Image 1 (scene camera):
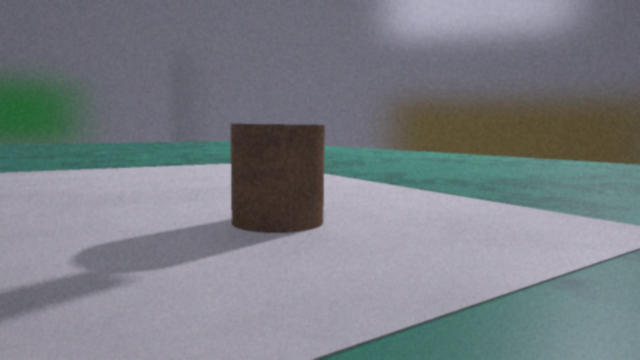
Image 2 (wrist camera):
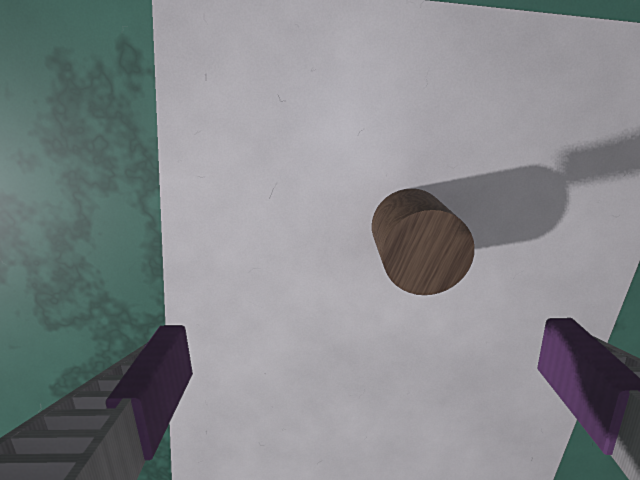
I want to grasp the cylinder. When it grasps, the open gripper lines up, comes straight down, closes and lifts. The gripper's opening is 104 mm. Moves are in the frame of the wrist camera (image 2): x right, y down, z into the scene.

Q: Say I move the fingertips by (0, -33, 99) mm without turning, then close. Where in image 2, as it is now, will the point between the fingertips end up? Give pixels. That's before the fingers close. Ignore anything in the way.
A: (342, 238)

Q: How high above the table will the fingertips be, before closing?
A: 17 mm

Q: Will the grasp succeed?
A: No
